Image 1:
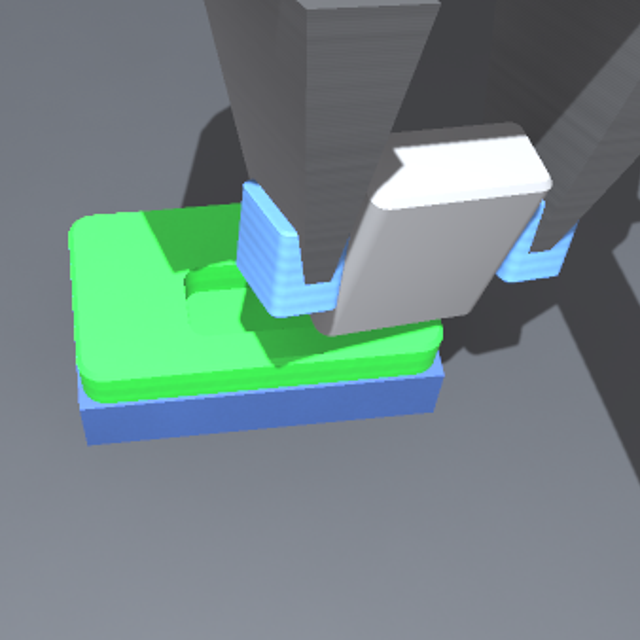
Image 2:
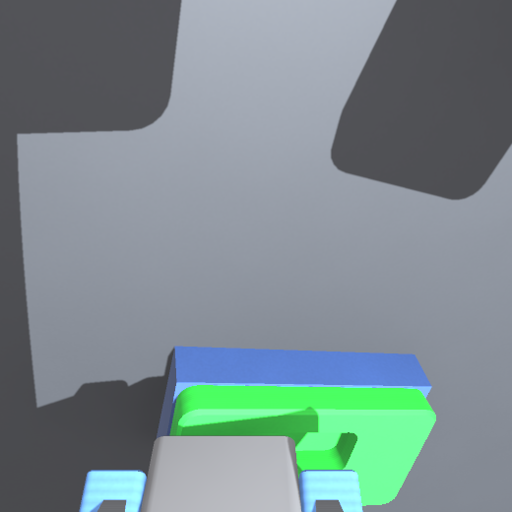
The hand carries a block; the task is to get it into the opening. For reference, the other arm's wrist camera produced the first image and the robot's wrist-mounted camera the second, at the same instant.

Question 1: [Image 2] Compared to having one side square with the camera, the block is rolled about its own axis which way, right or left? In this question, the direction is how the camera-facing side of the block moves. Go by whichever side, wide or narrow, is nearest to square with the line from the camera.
left
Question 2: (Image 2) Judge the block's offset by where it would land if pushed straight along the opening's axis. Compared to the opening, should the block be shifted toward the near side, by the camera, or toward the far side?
Toward the far side, 11.5 mm.
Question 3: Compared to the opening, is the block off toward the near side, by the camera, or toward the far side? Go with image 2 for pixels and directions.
Toward the near side, 11.5 mm.
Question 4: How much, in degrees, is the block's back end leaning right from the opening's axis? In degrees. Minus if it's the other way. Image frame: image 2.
-10
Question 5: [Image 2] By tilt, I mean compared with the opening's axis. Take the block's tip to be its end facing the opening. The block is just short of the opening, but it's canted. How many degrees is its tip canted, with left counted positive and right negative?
-10°
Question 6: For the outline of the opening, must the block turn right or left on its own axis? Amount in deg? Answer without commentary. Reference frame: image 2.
right, 12 degrees
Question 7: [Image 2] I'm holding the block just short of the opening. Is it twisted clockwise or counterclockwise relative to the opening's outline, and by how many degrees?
Counterclockwise, 12 degrees.
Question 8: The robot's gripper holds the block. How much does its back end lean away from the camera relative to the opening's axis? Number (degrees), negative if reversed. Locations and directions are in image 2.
-4
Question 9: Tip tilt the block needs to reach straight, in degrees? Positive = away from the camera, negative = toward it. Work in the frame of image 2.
-4°
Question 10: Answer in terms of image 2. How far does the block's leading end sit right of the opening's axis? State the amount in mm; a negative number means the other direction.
-15.0
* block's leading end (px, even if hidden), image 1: (383, 296)
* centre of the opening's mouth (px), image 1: (274, 294)
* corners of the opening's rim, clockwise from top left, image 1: (182, 269), (354, 254), (368, 321), (190, 337)
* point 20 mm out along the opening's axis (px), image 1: (280, 212)
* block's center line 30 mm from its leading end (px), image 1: (452, 160)
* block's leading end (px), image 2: (225, 454)
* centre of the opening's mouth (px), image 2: (292, 454)
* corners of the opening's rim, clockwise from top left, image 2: (234, 433), (361, 432), (343, 472), (222, 476)
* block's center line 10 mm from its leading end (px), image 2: (223, 496)
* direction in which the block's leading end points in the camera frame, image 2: [0.00, -0.47, 0.88]
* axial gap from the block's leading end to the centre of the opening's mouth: 4.0 mm
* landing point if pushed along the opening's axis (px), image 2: (222, 439)
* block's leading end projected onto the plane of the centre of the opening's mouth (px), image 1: (379, 310)
